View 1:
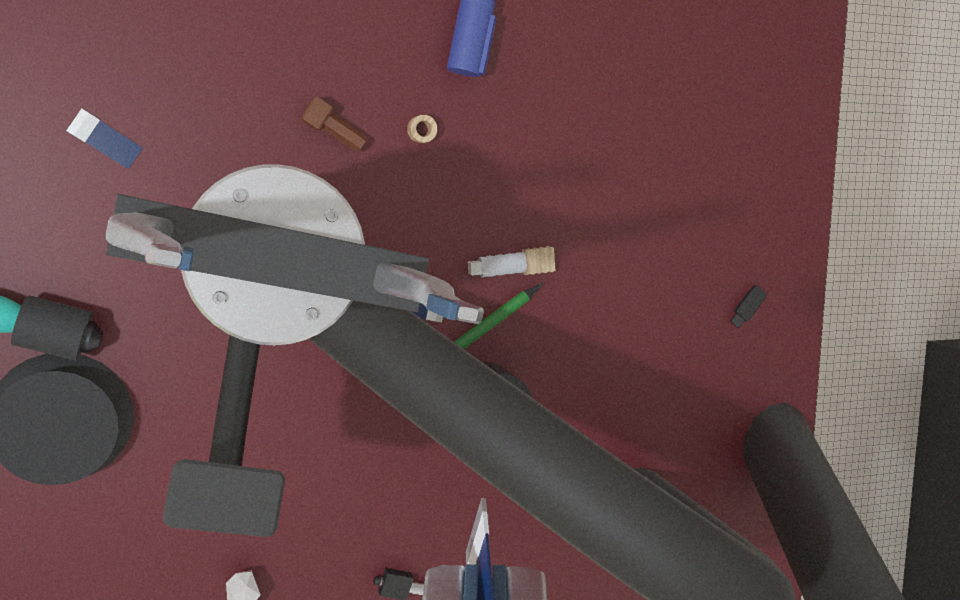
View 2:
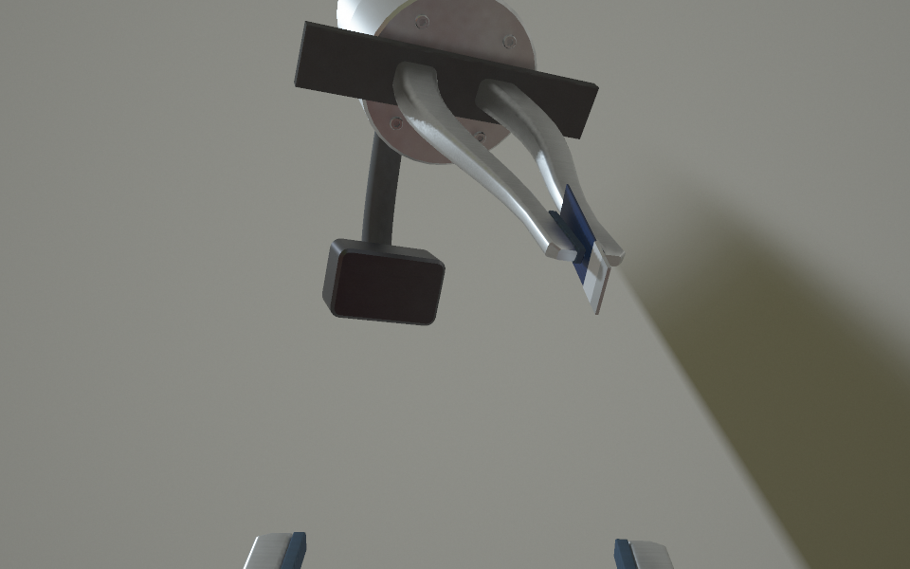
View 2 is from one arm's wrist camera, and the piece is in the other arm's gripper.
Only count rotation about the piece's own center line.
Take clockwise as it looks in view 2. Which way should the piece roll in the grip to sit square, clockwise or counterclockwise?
clockwise

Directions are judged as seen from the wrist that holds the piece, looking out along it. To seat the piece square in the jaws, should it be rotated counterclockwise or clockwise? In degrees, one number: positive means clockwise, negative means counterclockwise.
-12.6

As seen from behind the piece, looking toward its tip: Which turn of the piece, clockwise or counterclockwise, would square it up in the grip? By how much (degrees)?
counterclockwise, 12.6°
